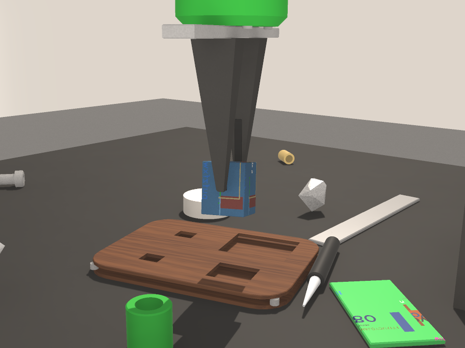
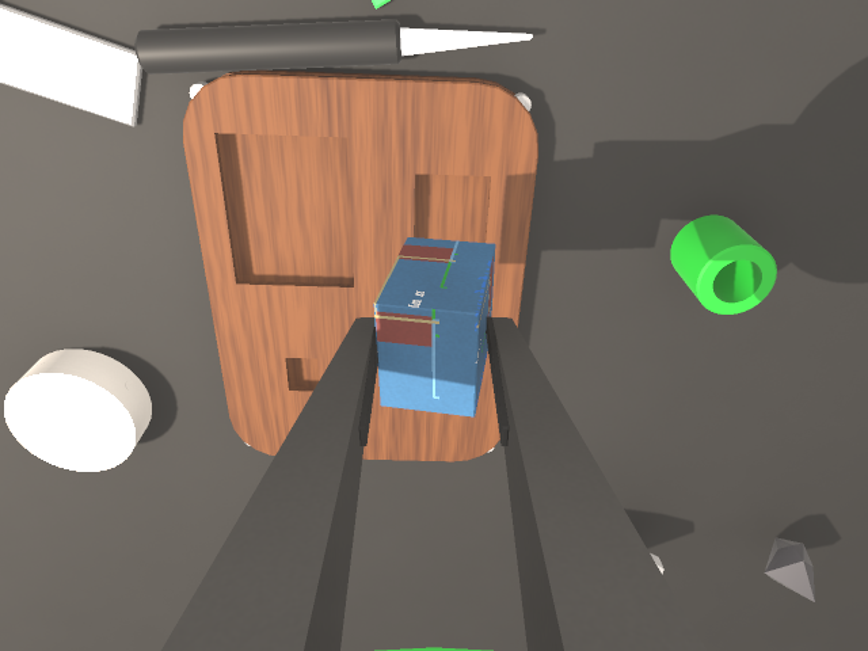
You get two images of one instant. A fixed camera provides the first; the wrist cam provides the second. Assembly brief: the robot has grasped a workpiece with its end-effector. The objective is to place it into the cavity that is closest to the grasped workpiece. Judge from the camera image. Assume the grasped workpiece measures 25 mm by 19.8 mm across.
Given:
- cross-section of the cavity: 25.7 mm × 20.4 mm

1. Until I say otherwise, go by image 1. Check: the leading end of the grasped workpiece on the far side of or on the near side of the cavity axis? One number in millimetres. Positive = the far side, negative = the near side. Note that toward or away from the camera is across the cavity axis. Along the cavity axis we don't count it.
+1.9
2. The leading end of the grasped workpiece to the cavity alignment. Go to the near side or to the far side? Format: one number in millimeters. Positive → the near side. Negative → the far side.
+1.9
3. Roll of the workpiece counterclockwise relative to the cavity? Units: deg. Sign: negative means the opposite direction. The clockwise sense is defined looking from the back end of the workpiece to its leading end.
+2
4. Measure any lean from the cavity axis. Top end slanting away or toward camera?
away
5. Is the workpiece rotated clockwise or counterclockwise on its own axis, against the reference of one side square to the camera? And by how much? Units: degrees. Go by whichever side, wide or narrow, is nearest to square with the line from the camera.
Clockwise, 21°
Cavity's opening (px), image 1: x=233, y=272
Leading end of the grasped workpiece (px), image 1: x=228, y=213
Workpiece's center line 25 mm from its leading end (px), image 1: x=229, y=169
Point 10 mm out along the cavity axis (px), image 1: x=233, y=256
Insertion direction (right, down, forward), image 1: [-0.01, 0.97, 0.24]
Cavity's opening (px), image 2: x=450, y=220
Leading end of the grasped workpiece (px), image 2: x=450, y=288
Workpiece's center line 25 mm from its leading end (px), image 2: x=430, y=350
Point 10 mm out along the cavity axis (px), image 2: x=451, y=234
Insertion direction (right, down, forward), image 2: [0.00, -0.51, 0.86]
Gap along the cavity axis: 34.8 mm
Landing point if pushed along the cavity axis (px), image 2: x=447, y=232
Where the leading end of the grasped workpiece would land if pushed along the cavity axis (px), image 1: x=228, y=270
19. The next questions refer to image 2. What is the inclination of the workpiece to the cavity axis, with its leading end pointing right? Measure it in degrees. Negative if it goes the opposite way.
+11
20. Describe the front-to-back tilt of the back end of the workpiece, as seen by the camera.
Leaning away from the camera
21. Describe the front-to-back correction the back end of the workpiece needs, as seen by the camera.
Leaning toward the camera
